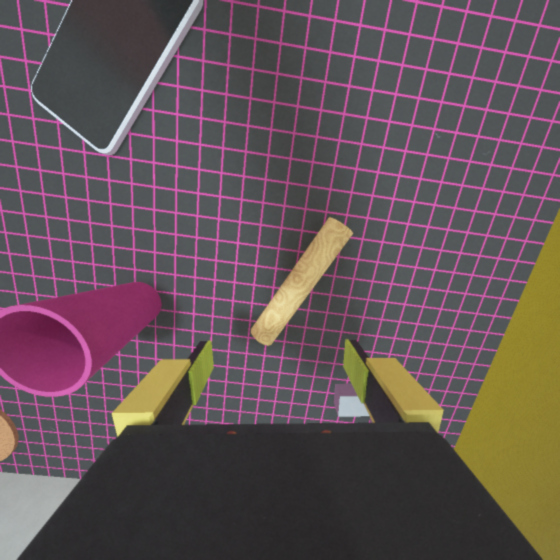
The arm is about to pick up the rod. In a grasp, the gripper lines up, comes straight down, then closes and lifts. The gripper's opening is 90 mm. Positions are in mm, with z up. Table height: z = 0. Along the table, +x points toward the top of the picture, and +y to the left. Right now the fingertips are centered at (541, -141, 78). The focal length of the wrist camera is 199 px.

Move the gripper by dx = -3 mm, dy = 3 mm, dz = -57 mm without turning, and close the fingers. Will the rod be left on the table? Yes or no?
Yes

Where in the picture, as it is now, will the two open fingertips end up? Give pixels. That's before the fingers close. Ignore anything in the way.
(228, 321) and (321, 321)

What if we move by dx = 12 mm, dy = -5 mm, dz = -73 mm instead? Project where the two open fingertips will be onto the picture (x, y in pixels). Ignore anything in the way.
(239, 301) and (327, 300)

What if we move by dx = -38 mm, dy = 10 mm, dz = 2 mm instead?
(201, 402) and (326, 401)
